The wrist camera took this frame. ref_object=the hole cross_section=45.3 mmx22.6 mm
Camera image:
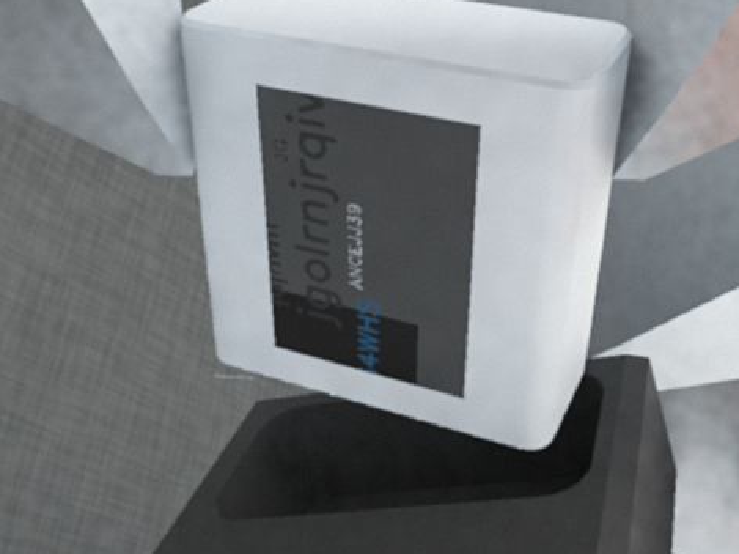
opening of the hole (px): (405, 445)
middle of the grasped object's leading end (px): (399, 362)
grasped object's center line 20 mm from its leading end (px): (402, 213)
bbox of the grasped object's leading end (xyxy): [214, 288, 583, 454]
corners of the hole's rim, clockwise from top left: (273, 409), (608, 368), (586, 493), (199, 523)
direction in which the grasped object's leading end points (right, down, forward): [-0.02, 0.83, 0.55]
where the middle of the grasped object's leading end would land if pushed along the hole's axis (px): (417, 411)

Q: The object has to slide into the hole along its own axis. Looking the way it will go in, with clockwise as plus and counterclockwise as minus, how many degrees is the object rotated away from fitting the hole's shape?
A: +8°

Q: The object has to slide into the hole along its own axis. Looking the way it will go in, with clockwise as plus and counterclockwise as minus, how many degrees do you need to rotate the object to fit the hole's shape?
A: -8°

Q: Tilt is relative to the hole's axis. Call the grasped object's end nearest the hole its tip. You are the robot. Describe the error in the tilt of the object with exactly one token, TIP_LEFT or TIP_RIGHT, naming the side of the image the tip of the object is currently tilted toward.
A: TIP_LEFT

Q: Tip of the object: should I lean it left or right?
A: Right.

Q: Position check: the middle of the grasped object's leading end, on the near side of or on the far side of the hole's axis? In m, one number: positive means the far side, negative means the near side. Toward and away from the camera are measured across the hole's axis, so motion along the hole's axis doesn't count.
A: +0.0063

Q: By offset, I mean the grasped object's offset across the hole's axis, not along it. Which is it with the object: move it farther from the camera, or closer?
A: Move it closer to the camera, 6.3 mm.

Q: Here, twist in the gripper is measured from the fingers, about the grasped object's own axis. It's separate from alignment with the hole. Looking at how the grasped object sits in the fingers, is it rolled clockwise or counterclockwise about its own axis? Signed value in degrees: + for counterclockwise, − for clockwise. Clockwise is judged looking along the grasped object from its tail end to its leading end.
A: -24

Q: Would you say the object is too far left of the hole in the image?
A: No

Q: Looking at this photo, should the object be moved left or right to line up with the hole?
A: It should be moved left.

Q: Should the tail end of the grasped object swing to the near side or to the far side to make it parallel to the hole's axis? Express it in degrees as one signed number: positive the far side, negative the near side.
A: +12
